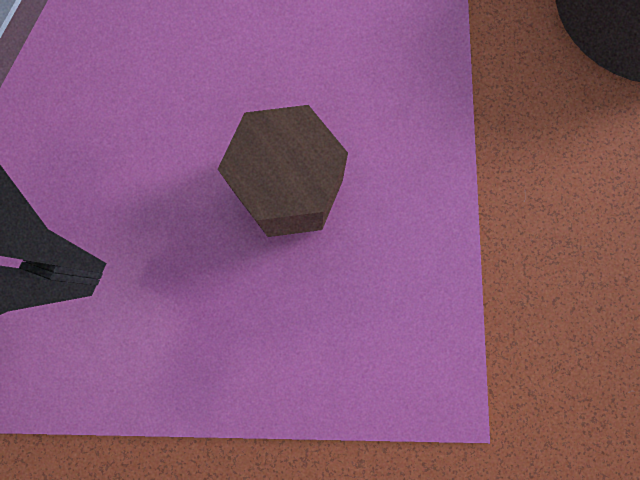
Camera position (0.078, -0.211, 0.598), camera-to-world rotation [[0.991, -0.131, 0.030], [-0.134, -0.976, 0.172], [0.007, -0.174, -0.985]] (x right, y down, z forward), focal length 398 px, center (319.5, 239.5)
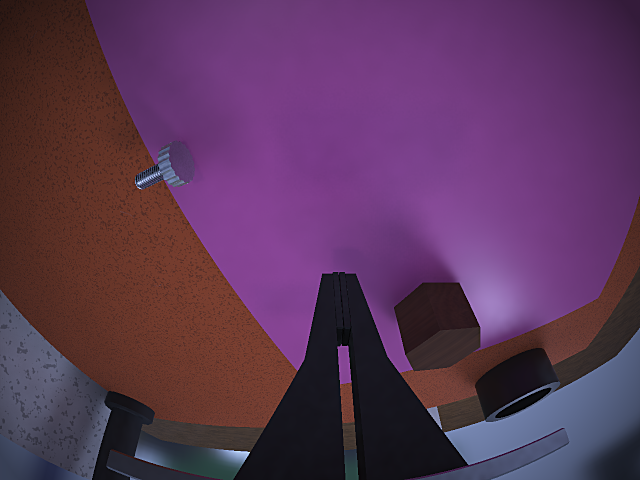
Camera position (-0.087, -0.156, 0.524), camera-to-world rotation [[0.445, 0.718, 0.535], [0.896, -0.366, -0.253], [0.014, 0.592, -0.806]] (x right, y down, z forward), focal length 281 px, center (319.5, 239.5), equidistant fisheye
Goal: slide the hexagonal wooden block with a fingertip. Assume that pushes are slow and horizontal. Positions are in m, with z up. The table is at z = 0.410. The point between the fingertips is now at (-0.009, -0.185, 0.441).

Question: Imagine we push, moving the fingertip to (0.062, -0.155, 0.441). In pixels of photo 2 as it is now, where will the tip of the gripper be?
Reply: (434, 339)

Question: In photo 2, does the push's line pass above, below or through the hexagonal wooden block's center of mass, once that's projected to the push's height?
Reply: Through it

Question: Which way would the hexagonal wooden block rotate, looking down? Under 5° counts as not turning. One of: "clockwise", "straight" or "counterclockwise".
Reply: straight

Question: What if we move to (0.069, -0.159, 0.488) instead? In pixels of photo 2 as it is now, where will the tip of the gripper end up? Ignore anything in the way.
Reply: (449, 419)

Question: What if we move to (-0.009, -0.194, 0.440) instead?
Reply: (317, 286)

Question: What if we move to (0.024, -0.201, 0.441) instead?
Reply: (336, 332)
